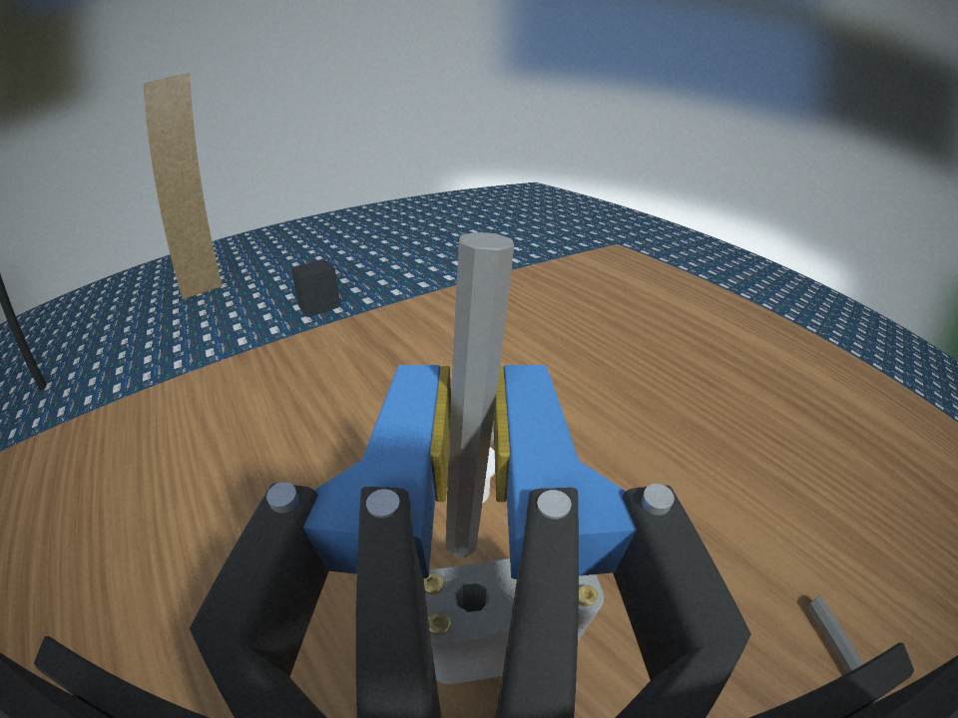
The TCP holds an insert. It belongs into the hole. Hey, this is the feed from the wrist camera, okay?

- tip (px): (460, 544)
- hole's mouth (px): (472, 597)
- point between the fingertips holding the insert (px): (472, 390)
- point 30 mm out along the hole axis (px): (473, 541)
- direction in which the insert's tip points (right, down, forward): [-0.07, 0.84, 0.54]
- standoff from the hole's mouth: 6.8 mm
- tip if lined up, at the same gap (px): (472, 586)
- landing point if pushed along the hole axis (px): (461, 556)
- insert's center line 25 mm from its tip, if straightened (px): (459, 490)
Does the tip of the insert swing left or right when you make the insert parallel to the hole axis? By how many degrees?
3° right
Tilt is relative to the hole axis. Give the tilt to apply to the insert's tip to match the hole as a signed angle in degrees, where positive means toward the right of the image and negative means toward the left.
+3°
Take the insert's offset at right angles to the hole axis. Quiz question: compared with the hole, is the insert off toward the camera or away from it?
Away from it
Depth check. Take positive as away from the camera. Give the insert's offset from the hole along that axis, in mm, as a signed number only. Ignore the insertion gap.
+13.3
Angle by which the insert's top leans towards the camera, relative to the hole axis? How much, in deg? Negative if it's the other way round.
-1
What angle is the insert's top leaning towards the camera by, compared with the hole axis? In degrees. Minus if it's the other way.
-1
